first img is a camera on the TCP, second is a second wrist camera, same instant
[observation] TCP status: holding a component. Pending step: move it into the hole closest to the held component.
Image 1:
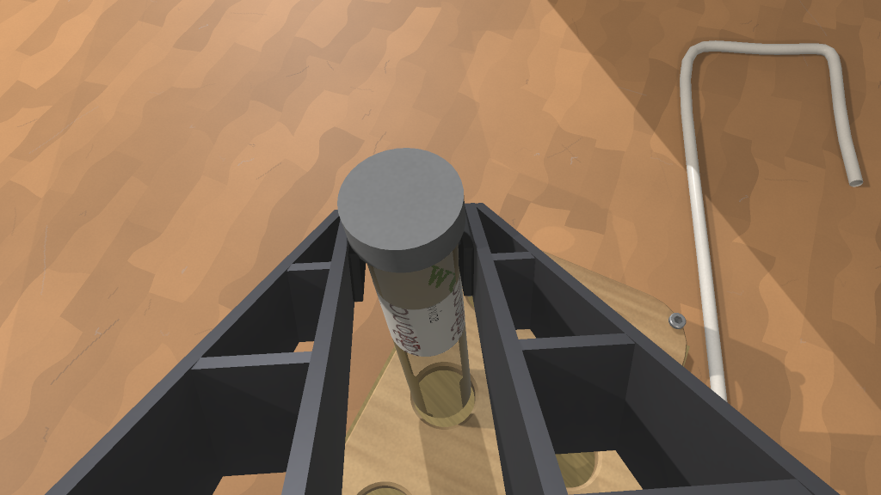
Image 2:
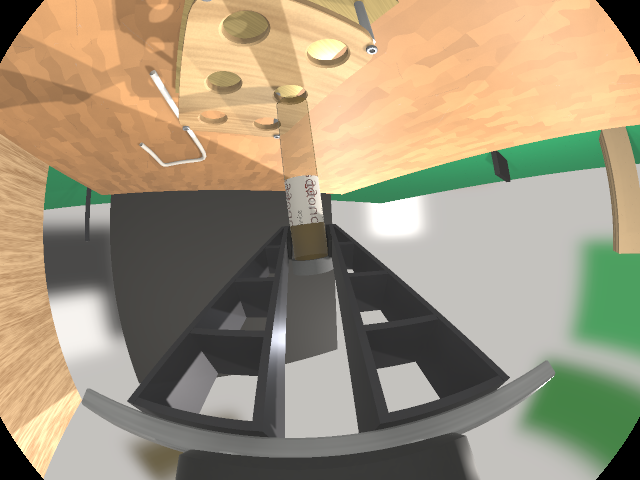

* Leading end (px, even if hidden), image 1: (441, 389)
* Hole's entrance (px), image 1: (444, 394)
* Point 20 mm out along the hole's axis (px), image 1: (446, 372)
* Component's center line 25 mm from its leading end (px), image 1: (434, 355)
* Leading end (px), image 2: (291, 102)
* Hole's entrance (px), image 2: (289, 95)
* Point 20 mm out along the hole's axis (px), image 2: (290, 125)
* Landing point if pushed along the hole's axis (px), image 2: (291, 95)
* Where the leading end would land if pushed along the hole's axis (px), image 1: (441, 394)
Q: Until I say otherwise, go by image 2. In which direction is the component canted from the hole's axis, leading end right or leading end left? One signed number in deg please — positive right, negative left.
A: -5
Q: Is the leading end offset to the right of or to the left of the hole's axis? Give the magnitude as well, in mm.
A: 1 mm right
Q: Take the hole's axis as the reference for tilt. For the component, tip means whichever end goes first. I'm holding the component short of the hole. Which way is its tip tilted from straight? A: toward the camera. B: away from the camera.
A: A
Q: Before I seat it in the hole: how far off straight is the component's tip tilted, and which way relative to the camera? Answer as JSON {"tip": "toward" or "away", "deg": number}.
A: {"tip": "toward", "deg": 3}
